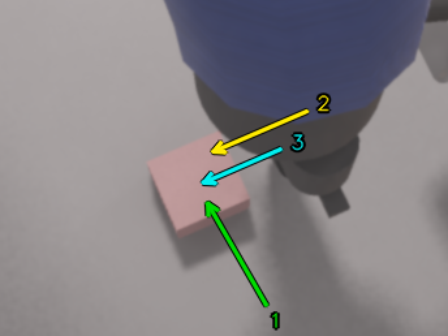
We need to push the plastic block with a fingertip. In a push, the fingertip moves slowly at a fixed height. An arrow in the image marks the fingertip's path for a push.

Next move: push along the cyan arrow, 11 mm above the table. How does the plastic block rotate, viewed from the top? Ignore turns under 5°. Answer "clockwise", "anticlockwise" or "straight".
straight
